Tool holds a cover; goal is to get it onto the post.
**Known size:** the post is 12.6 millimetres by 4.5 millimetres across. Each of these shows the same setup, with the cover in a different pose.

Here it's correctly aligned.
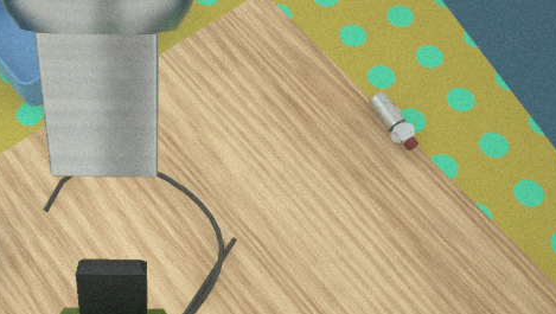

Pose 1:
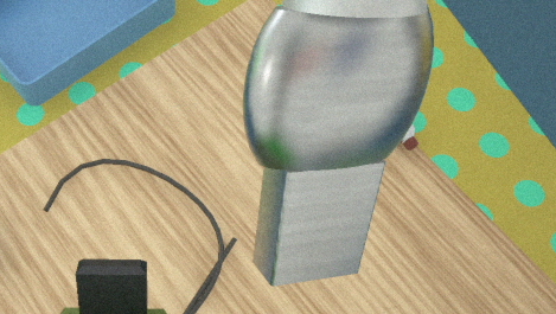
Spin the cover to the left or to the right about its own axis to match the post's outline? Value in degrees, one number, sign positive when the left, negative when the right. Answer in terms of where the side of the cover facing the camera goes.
16
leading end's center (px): [304, 267]
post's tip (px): [111, 262]
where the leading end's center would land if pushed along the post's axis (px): [304, 268]

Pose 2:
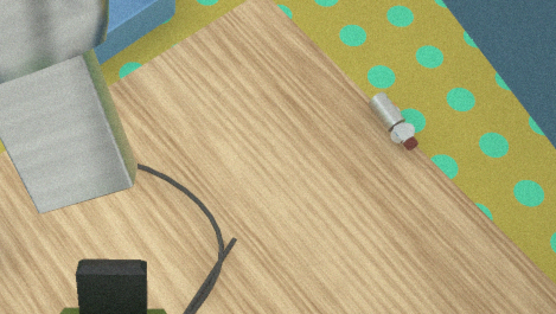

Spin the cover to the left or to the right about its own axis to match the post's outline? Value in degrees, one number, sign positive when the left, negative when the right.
-2
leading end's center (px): [89, 190]
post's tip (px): [111, 262]
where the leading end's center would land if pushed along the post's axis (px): [94, 262]

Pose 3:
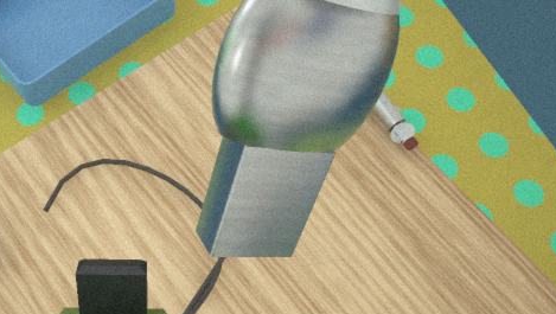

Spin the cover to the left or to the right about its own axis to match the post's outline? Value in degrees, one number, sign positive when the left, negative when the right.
18
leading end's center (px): [243, 244]
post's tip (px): [111, 262]
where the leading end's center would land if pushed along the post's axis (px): [242, 253]

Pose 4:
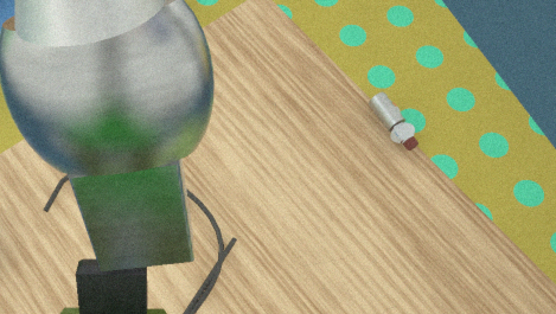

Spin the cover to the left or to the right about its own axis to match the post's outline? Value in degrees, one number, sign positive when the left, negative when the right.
0
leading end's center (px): [147, 250]
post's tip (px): [111, 262]
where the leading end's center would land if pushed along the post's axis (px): [147, 261]

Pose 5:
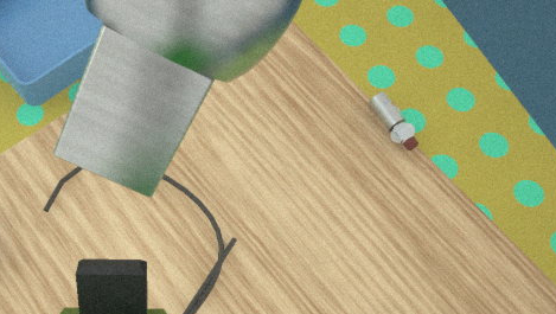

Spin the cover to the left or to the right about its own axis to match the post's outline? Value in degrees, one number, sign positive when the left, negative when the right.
-1
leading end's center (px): [106, 165]
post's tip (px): [111, 262]
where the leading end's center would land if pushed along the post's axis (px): [111, 262]

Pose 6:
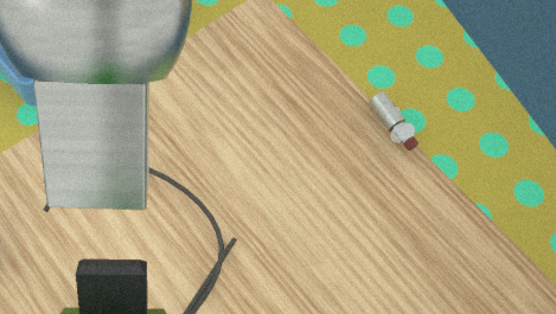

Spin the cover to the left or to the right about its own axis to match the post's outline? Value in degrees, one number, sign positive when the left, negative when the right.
-1
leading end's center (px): [99, 197]
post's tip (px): [111, 262]
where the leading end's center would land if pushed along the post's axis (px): [103, 253]

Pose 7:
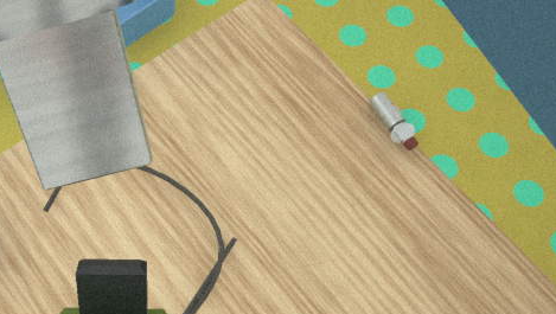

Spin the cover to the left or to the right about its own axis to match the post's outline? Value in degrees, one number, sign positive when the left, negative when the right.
4
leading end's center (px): [99, 168]
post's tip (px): [111, 262]
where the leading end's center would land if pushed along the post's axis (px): [105, 277]
